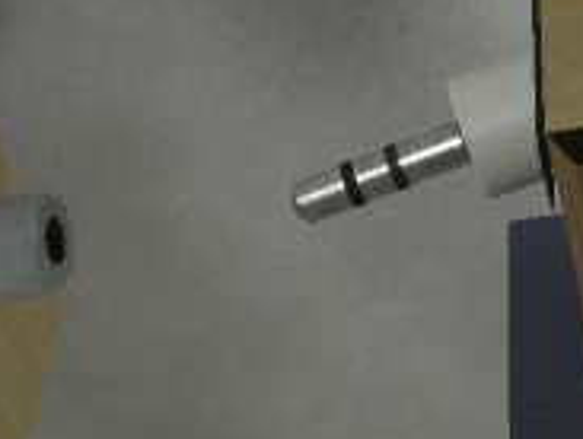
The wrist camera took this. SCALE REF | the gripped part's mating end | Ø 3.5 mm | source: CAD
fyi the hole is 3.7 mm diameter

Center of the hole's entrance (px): (55, 240)
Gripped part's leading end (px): (296, 205)
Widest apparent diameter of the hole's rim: 49 px
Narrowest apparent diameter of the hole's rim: 20 px
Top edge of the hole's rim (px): (52, 216)
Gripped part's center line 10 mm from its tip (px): (420, 158)
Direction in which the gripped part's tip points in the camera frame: [-0.93, 0.36, 0.03]

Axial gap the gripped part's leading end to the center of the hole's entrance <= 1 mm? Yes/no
No
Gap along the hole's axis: 19 mm
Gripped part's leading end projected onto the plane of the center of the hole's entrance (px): (55, 241)

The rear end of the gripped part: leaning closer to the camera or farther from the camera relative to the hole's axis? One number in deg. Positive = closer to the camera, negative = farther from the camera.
-2

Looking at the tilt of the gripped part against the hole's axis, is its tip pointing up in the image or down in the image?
Down

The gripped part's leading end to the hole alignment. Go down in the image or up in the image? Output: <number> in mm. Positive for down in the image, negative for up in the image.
0
